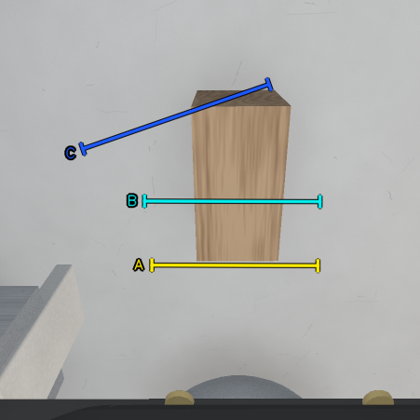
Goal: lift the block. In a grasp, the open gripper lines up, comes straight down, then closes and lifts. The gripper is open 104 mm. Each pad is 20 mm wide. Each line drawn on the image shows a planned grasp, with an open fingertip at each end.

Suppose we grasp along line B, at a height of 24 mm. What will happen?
It's held firmly, and lifts cleanly.
